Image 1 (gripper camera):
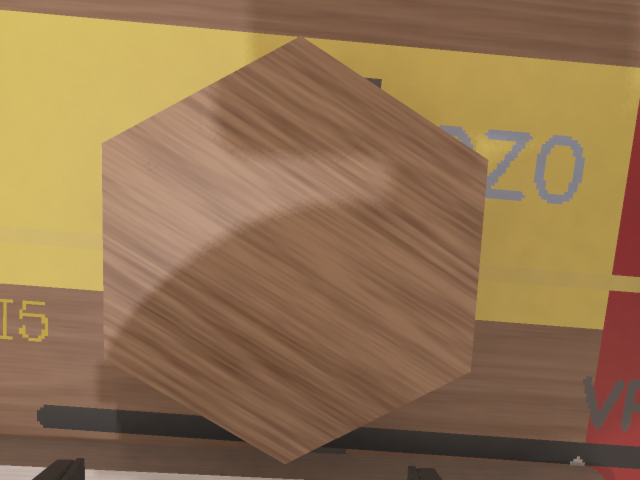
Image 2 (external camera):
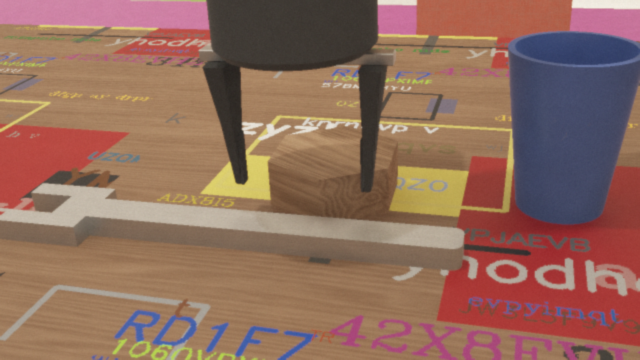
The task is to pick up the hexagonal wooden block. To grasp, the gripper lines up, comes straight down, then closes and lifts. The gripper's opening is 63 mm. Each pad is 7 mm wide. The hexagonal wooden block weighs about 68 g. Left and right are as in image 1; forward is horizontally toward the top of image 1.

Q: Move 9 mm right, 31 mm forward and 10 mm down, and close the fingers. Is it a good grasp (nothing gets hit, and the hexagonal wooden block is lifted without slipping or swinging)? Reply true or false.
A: false

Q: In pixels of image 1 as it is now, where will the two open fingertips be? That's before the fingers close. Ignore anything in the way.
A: [138, 304] and [444, 314]

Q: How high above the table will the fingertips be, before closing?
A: 16 mm

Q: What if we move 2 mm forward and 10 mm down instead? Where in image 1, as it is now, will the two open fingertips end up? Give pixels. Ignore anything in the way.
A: [102, 440] and [399, 448]
